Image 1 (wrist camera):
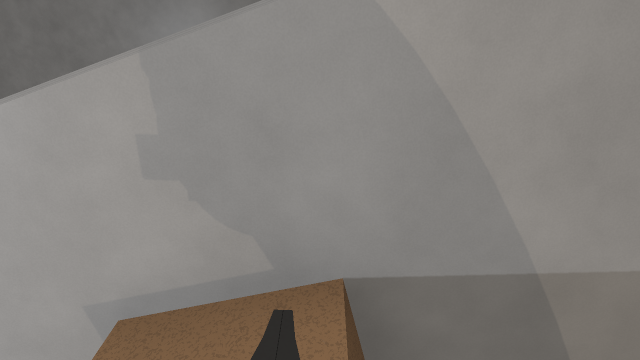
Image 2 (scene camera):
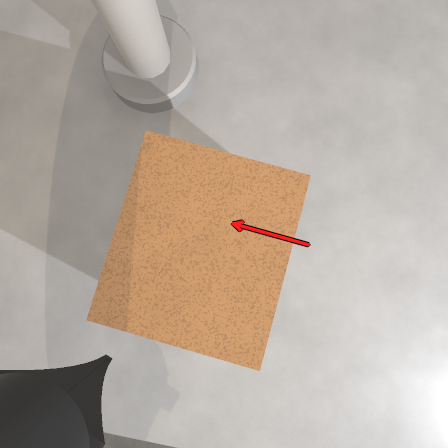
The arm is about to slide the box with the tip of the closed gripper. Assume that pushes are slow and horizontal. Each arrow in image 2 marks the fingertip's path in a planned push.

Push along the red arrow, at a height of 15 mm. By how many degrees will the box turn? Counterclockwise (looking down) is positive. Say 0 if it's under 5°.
22

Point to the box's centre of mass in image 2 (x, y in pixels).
(205, 246)
